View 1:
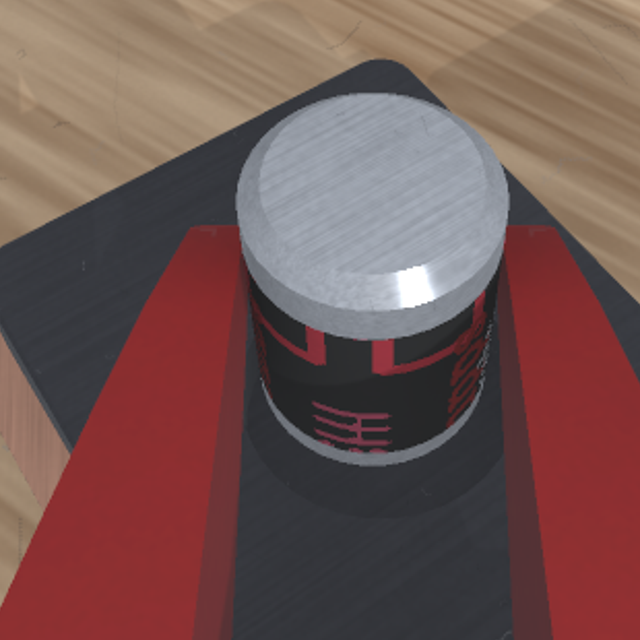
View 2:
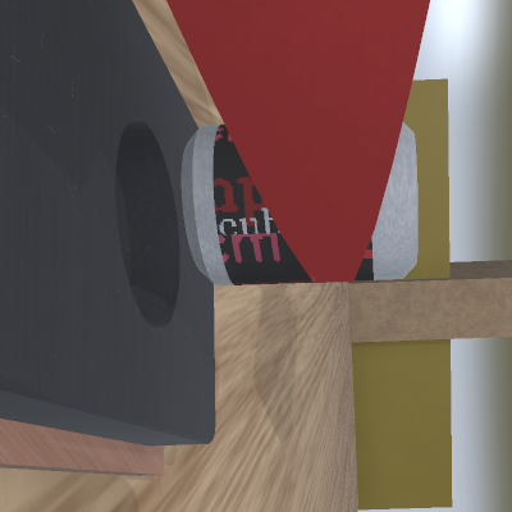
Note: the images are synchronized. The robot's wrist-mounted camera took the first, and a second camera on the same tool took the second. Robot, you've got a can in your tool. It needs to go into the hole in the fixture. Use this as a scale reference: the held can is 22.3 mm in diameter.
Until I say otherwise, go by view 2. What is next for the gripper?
It's lined up and straight, so push it straight in.
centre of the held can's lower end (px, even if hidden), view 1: (372, 370)
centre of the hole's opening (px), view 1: (380, 383)
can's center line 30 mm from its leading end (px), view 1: (372, 189)
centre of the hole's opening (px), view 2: (152, 227)
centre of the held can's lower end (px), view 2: (198, 208)
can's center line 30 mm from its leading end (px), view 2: (405, 200)
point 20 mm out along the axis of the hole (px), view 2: (287, 222)
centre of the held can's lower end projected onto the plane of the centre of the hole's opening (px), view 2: (148, 210)
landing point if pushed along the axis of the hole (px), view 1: (372, 403)
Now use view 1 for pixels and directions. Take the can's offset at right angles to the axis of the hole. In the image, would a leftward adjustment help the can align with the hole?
No
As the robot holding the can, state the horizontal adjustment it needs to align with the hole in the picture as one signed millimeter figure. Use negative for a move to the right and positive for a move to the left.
-0.8 mm
